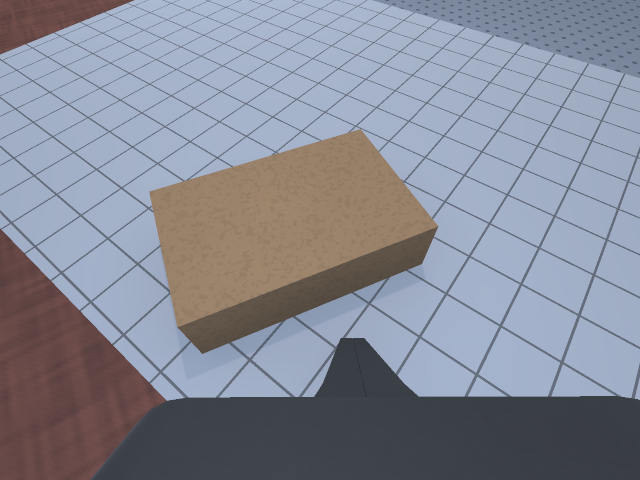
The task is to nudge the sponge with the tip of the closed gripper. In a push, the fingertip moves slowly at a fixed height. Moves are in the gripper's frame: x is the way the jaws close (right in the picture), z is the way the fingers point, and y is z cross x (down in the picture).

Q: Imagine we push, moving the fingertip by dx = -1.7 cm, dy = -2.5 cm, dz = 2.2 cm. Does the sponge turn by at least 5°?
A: No.
